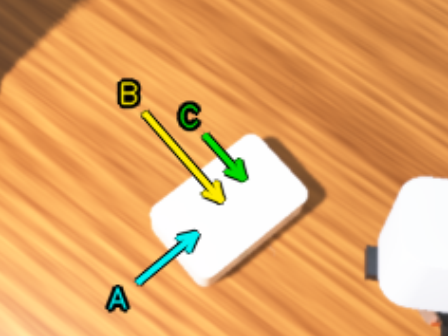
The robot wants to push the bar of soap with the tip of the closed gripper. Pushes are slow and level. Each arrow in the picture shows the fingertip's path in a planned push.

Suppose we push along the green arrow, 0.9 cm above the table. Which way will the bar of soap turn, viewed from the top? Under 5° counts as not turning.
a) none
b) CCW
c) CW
c
